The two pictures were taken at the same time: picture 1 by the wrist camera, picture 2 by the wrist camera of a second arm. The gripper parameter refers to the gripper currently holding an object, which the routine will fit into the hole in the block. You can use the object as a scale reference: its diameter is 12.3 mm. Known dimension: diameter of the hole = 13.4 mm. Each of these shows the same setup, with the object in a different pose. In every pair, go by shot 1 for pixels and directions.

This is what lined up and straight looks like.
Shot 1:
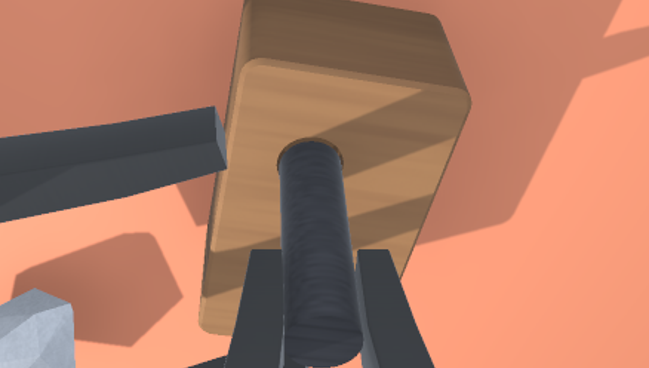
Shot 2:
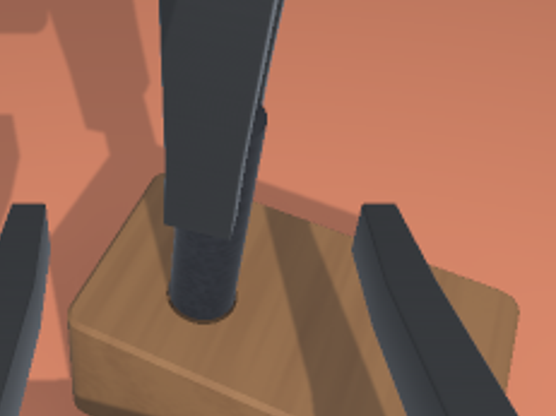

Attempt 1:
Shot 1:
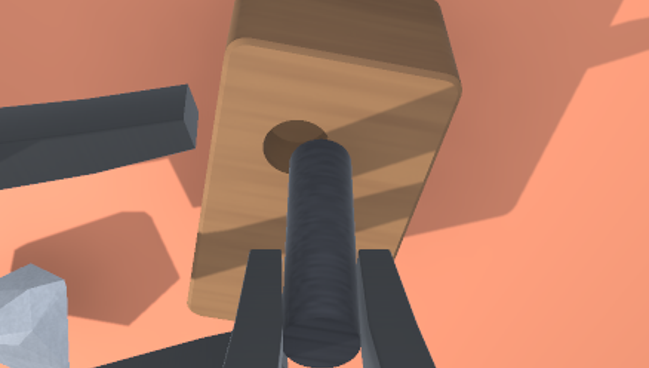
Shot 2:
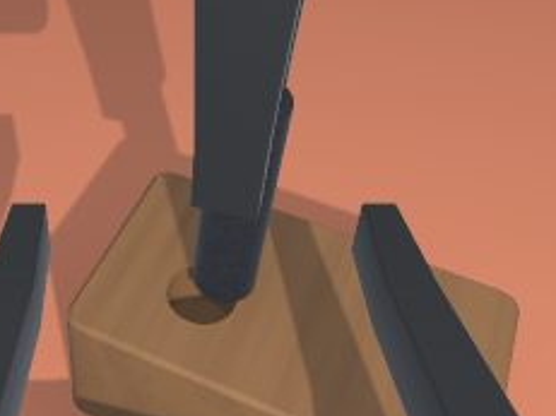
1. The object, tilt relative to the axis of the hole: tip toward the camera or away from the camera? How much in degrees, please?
0 deg
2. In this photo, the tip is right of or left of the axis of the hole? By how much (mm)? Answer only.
right, 4.7 mm
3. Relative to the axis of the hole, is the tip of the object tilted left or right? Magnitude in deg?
0 deg
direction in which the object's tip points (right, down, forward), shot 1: [0.05, -0.66, 0.75]
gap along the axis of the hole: 0.7 mm

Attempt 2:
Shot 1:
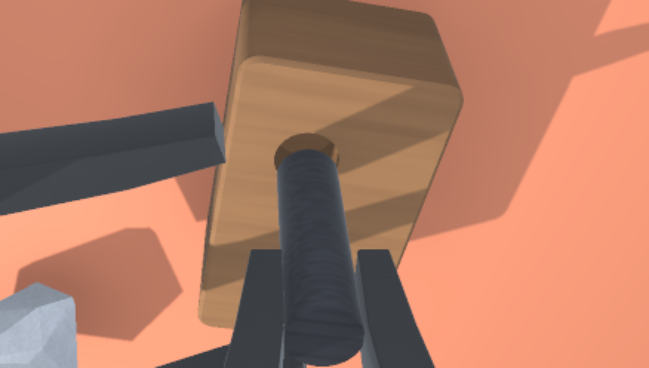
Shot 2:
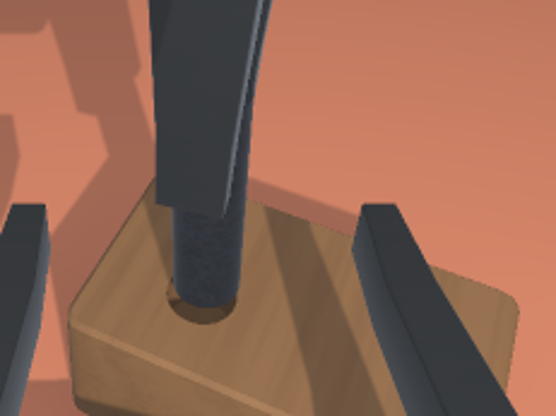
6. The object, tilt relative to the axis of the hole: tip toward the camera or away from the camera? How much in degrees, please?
away, 4 deg
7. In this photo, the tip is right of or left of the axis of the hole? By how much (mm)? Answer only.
left, 0.1 mm
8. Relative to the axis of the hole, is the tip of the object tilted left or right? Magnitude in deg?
left, 1 deg
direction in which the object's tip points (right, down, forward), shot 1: [-0.01, -0.59, 0.81]
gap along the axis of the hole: 4.5 mm
